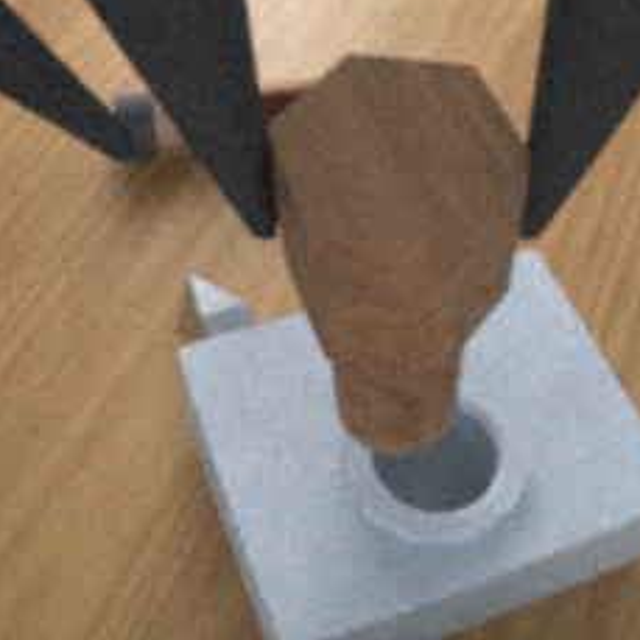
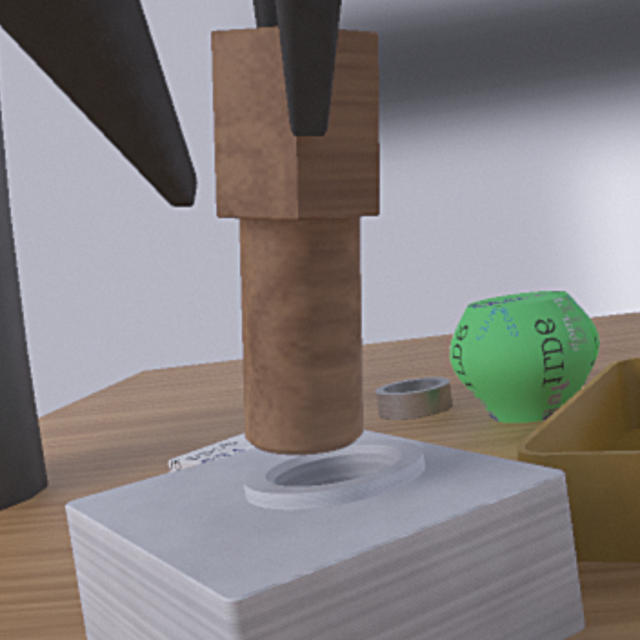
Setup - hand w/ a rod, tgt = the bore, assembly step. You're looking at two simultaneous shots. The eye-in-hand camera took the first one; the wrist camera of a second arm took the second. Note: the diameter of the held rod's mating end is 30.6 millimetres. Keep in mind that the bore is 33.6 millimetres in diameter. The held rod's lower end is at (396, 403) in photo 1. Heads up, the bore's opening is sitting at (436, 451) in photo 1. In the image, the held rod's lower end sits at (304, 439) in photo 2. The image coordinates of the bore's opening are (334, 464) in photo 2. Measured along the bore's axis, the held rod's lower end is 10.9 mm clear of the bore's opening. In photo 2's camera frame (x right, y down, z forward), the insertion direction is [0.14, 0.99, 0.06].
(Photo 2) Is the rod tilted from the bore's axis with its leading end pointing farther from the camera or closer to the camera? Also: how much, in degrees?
4° farther

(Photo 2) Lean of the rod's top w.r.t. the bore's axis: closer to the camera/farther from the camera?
Closer

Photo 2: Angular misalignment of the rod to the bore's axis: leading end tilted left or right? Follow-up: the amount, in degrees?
7° left

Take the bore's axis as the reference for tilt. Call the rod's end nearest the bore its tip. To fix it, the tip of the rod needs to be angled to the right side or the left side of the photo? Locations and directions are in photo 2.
It needs to be angled to the right side.

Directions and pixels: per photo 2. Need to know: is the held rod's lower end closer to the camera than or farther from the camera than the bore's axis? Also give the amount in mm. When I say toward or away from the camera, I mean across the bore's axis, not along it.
11.9 mm closer

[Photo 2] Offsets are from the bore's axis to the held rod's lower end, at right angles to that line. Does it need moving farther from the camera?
Yes.

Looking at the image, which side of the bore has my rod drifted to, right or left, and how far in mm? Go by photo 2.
Left, 6.7 mm
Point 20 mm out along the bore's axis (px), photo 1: (445, 412)
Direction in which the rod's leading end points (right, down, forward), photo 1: [0.00, 0.53, 0.85]
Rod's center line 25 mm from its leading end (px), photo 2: (302, 344)
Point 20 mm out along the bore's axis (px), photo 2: (323, 392)
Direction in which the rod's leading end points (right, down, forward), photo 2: [0.01, 0.99, 0.11]
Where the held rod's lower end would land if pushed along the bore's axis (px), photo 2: (310, 480)
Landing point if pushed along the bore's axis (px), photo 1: (393, 424)
